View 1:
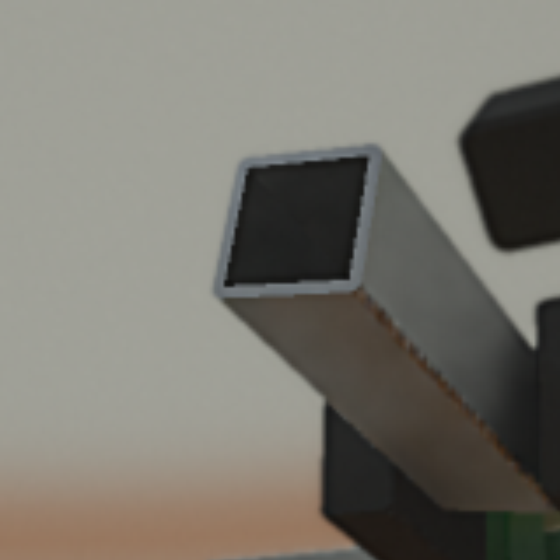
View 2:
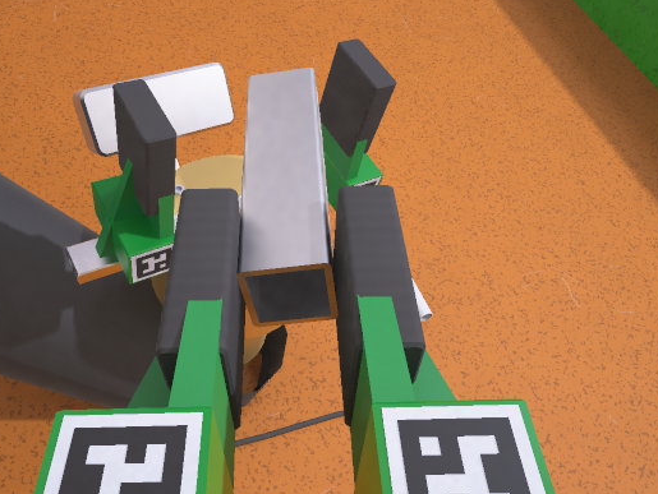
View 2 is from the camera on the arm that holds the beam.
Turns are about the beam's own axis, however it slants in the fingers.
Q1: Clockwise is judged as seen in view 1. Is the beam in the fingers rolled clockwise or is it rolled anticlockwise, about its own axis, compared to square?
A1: clockwise
